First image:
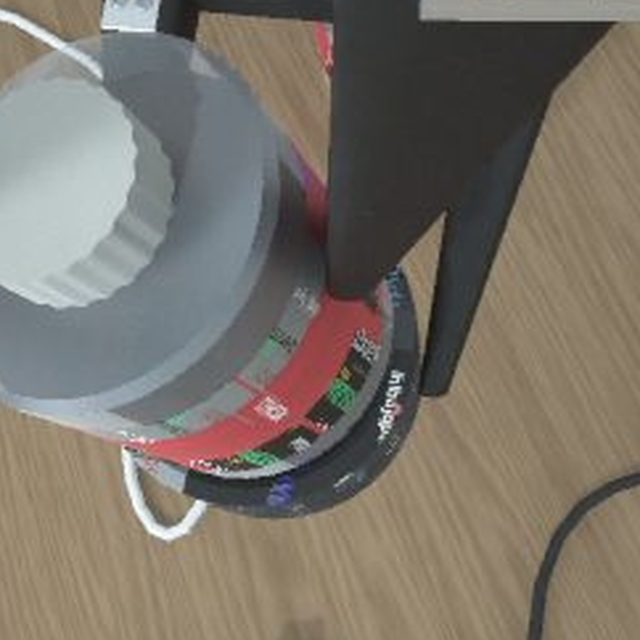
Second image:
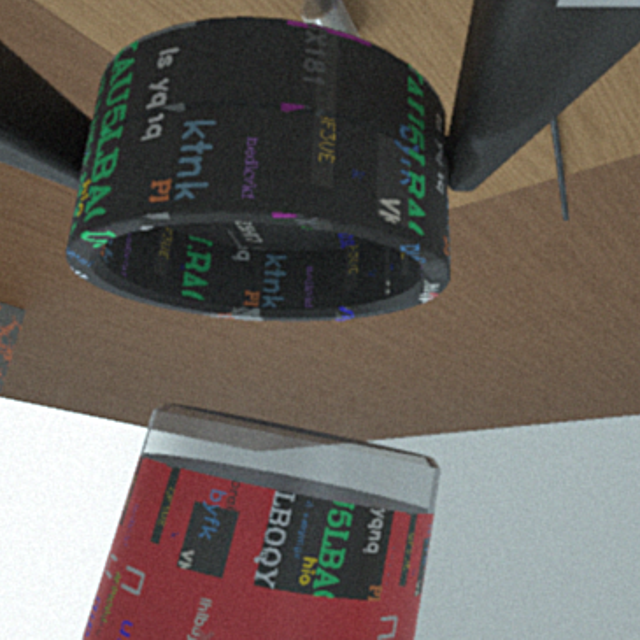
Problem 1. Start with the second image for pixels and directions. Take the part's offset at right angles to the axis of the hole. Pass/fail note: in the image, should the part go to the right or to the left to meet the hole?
To the left
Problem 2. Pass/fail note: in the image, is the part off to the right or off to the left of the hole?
Off to the right
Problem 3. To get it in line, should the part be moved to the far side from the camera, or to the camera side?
To the camera side, 5 mm.
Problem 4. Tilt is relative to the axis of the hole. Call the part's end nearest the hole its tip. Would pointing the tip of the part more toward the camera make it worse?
Yes
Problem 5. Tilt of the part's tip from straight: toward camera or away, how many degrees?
Toward, 3°
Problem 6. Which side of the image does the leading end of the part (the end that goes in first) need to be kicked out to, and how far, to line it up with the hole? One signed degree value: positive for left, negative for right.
11°
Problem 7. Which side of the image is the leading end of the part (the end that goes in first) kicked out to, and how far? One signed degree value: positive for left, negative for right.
-11°
